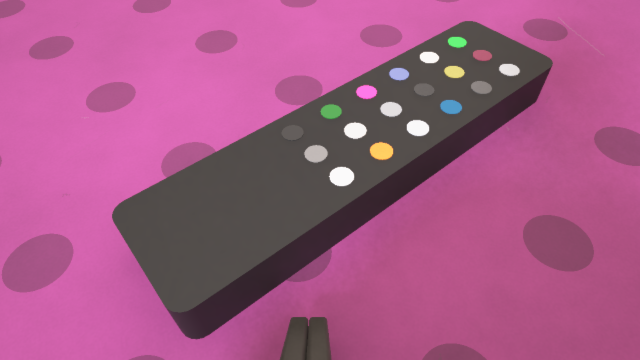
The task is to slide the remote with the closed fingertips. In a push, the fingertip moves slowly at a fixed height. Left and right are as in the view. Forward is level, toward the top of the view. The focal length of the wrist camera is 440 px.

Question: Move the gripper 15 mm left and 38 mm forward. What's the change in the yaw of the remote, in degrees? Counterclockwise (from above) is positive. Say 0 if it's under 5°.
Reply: -15
